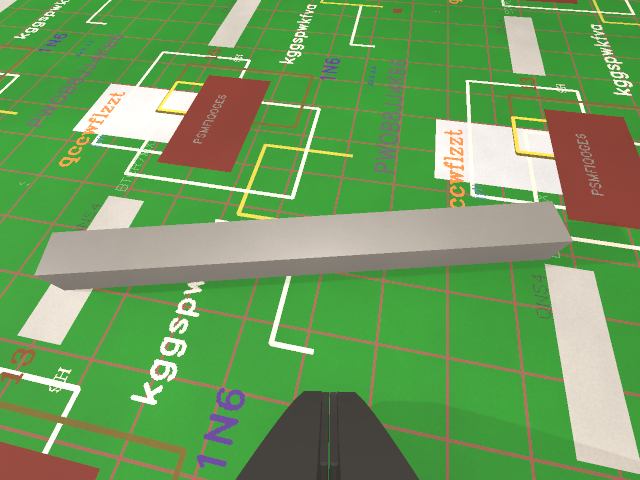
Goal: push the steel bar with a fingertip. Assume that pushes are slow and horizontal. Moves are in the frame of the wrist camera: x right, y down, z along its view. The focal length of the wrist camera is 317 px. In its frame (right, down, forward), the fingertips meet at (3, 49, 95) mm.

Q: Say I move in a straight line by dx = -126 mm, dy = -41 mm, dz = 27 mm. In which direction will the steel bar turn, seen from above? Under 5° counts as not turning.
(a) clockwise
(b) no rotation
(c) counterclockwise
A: b

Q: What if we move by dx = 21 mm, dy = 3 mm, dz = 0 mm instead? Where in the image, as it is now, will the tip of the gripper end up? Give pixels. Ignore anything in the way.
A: (400, 411)
